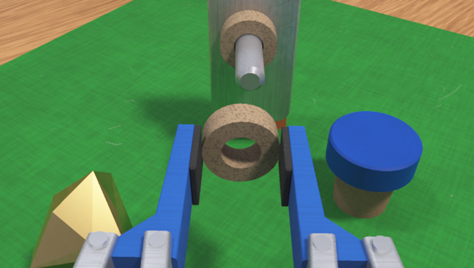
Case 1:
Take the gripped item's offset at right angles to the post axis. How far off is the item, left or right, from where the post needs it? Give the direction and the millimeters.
4.5 mm left
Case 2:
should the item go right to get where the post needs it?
yes
